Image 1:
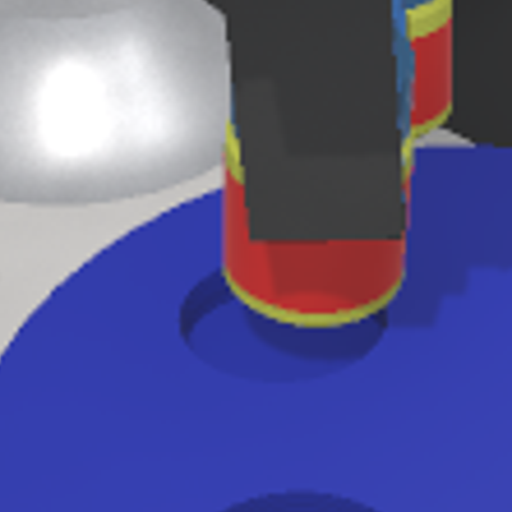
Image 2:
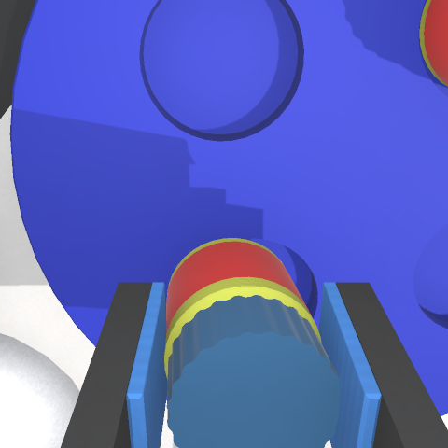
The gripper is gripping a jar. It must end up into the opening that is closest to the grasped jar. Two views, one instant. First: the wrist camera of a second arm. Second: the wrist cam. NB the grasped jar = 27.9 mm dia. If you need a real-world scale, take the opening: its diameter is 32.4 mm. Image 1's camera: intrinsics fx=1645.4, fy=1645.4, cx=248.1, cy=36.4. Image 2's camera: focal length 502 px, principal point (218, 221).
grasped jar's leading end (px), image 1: (312, 276)
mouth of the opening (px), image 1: (283, 314)
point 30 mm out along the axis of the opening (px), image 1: (274, 148)
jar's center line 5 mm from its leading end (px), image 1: (313, 250)
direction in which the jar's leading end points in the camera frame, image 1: [-0.02, 0.86, 0.51]
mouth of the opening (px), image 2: (249, 301)
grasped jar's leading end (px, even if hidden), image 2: (229, 293)
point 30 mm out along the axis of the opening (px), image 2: (264, 386)
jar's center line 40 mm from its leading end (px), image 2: (255, 407)
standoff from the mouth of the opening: 4 mm
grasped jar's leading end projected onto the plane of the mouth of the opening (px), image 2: (228, 285)
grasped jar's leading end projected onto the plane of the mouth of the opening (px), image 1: (313, 294)
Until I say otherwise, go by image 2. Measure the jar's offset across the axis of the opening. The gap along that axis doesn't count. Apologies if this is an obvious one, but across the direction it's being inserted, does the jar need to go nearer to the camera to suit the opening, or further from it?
further
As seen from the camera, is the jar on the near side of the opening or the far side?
near
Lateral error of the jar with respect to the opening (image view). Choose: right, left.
Left
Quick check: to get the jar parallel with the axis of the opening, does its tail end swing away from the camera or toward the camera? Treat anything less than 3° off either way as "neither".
away
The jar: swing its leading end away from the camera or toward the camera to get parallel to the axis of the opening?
toward
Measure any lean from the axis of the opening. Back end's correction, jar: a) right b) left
b
